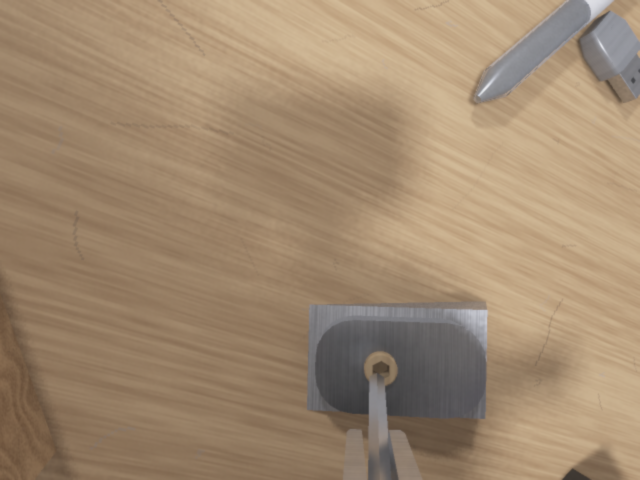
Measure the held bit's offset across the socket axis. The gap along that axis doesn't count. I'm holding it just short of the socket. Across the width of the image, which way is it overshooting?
To the left.
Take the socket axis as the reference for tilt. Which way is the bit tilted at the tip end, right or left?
Right
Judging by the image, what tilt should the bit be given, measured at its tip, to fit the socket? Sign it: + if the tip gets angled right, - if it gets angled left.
-5°
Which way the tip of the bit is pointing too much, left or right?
It points too much to the right.
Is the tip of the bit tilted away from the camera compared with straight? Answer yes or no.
no
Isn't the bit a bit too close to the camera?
No
